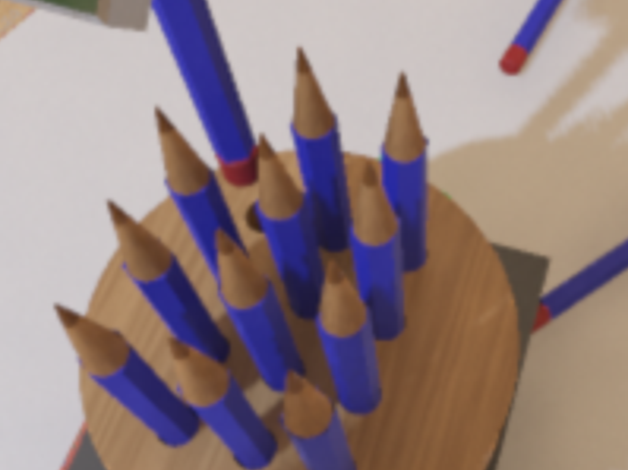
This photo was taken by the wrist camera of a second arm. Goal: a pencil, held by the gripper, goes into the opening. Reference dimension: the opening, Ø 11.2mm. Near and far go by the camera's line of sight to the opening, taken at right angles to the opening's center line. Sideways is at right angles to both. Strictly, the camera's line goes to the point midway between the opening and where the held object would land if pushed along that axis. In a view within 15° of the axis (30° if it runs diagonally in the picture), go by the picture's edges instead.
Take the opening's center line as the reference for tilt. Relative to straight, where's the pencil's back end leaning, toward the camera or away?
It's leaning away from the camera.

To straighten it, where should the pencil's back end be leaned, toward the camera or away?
It should be leaned toward the camera.

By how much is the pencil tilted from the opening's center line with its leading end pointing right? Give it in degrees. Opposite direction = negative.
1.1

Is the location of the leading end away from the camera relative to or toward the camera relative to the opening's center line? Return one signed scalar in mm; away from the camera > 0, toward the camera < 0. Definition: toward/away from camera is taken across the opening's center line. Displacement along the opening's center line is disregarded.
0.9

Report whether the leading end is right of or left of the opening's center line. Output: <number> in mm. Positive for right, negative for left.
-1.3

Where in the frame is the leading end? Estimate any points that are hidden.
[244, 172]

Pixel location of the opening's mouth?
[265, 215]

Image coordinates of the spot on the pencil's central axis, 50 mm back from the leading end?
[189, 29]

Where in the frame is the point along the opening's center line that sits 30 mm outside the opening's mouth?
[245, 157]

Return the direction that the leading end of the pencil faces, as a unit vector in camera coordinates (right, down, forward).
[0.04, 0.46, 0.89]

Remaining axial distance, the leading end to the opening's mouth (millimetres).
22.3 mm

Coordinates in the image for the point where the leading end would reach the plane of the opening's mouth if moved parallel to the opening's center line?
[259, 214]

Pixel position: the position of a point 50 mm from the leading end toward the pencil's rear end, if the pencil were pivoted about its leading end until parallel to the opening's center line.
[198, 41]
